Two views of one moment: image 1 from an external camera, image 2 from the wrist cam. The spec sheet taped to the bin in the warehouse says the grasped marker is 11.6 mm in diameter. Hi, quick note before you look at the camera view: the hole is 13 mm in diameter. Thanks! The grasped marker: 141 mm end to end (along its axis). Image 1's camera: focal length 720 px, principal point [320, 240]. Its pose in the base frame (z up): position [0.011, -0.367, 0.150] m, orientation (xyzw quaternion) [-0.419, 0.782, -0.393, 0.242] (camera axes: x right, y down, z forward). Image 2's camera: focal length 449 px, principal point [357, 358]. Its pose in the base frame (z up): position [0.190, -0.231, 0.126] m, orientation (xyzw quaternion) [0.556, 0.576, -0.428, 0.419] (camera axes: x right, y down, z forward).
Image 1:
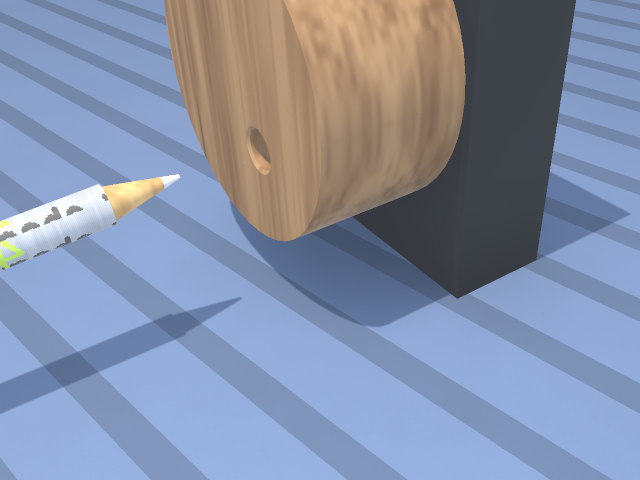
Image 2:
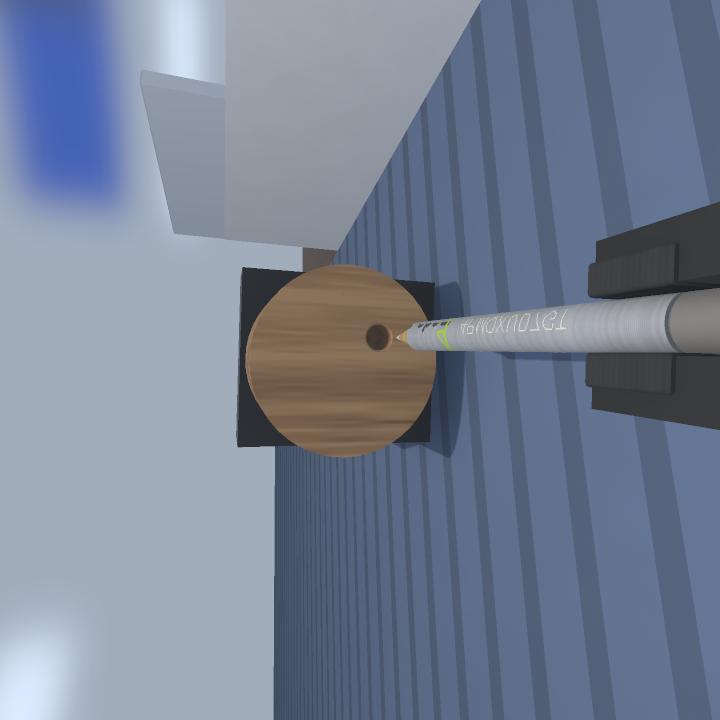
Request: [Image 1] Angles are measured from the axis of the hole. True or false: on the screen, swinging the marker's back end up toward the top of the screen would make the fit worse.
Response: False

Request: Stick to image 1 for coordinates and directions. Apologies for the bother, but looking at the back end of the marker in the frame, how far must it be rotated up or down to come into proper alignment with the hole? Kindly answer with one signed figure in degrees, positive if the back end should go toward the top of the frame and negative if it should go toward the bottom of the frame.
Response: +3.0°

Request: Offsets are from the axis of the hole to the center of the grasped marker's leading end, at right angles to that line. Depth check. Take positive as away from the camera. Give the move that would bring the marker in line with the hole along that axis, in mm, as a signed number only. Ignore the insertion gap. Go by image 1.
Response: -0.9

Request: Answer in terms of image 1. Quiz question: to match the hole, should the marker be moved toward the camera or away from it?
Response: Toward it

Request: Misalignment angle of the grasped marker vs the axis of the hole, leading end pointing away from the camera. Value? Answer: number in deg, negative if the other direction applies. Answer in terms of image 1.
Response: -2.2

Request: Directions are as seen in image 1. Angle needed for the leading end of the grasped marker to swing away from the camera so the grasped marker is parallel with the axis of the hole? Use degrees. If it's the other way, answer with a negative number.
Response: 2.2

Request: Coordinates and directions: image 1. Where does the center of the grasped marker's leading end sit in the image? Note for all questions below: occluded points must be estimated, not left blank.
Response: [179, 176]

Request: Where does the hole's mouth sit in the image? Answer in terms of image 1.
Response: [258, 150]

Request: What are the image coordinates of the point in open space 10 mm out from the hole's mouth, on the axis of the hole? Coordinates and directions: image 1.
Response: [227, 160]

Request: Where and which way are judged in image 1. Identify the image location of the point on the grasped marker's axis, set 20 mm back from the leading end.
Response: [110, 203]

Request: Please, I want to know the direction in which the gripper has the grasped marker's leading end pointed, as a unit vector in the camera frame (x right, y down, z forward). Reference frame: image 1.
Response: [0.84, -0.39, 0.37]

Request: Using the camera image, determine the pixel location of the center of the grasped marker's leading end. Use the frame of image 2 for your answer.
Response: [397, 337]

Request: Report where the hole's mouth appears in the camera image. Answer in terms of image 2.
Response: [379, 337]

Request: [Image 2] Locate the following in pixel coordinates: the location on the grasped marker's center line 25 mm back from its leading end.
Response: [424, 336]

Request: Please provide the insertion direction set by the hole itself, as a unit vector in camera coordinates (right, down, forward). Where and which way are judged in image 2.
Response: [-0.28, -0.01, 0.96]

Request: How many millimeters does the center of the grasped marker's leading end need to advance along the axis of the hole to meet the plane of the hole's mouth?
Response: 24.4 mm

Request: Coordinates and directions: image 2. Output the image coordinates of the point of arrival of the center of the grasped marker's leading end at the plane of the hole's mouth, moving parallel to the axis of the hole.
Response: [379, 339]

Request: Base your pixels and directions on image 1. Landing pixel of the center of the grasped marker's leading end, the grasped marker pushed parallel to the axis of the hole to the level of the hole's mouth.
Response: [257, 150]
